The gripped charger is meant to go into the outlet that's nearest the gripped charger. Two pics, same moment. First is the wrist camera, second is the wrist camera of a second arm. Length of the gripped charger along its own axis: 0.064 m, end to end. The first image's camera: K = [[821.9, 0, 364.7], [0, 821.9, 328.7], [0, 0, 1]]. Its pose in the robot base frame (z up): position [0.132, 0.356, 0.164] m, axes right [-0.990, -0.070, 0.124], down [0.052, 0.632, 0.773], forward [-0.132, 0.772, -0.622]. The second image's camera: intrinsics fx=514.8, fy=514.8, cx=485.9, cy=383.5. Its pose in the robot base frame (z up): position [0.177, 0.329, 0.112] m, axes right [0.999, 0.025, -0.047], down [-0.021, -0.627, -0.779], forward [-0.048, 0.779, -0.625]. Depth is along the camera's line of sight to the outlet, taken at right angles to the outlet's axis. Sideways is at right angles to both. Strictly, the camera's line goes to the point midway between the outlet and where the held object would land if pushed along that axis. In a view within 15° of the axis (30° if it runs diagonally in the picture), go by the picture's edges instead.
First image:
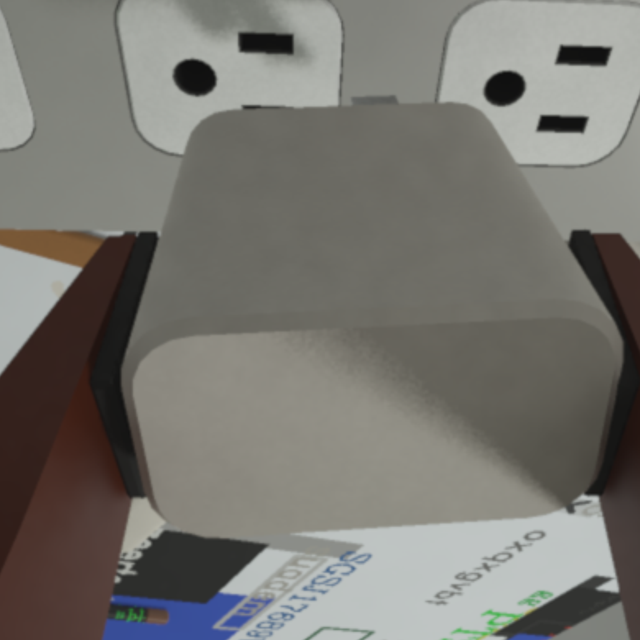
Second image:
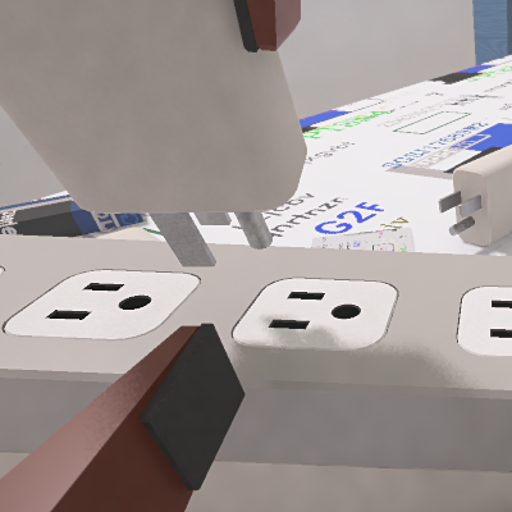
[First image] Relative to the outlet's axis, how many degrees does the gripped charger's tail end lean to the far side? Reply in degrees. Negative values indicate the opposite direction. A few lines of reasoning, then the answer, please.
If it were straight, the gripped charger would be seen about 38° from end-on
It's seen about 21° from end-on
Its tail end leans 38 - 21 = 17° to the near side, so its tip points to the far side
Answer: -17

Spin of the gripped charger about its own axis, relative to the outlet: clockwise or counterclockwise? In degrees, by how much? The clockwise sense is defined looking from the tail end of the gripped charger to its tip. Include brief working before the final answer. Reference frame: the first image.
Across its tip, its midline runs from (280, 147) to (394, 143)
Matched to the outlet, that would run from (280, 144) to (394, 146)
So it's rolled about 3° counterclockwise
Answer: 3 degrees counterclockwise
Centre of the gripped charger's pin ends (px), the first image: (337, 145)
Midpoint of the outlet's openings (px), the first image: (233, 79)
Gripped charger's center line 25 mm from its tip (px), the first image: (348, 221)
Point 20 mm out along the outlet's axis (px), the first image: (225, 163)
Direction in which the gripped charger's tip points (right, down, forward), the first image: [-0.08, -0.55, 0.83]
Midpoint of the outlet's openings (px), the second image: (320, 310)
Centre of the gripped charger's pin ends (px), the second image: (233, 243)
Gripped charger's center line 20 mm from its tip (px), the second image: (188, 156)
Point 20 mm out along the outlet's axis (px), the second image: (304, 225)
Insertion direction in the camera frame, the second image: [-0.03, 0.78, 0.63]
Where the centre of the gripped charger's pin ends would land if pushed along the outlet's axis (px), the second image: (252, 307)
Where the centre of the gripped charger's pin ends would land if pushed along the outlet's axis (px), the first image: (335, 82)

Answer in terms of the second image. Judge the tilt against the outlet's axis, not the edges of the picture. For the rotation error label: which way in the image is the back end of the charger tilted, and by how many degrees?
Left, 8°

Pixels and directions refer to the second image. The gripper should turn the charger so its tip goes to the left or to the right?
So the tip goes to the left.

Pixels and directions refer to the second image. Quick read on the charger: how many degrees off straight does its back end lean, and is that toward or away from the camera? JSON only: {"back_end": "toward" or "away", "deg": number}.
{"back_end": "toward", "deg": 16}

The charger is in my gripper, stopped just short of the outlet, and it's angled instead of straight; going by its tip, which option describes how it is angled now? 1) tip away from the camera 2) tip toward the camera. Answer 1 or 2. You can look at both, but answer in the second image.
1
